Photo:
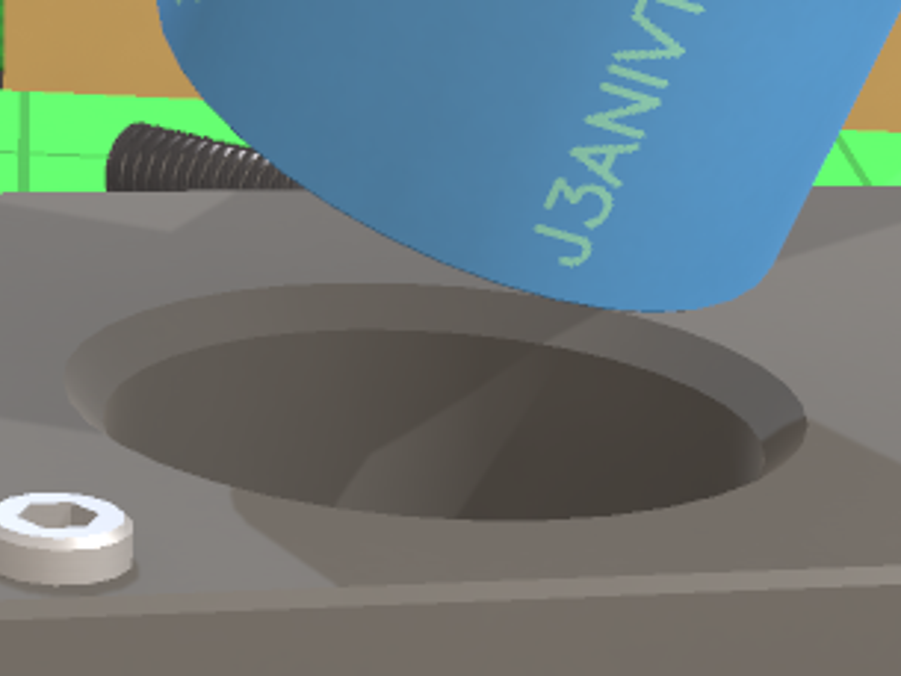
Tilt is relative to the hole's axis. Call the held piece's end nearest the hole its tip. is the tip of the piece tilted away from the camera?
yes

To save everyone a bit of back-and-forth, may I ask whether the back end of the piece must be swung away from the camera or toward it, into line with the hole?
Away

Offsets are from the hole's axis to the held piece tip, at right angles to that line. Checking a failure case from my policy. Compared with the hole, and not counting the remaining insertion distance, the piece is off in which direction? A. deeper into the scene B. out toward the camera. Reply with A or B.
A

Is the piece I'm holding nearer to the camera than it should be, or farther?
It's farther than it should be.

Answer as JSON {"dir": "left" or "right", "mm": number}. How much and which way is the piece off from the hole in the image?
{"dir": "right", "mm": 0.9}

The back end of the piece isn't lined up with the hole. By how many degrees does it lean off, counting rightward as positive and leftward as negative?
+19°

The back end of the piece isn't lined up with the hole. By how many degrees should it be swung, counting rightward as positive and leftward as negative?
-19°

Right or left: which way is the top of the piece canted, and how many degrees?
Right, 19 degrees
